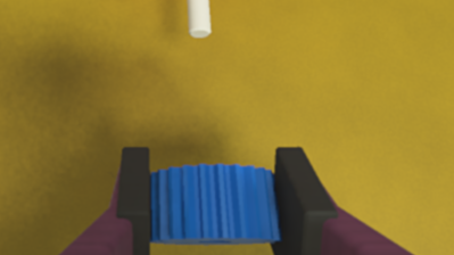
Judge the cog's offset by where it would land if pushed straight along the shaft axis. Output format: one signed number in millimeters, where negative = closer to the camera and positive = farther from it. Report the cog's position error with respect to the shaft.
-4.5
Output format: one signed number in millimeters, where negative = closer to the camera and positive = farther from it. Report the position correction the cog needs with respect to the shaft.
4.5
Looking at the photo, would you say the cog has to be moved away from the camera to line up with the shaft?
Yes
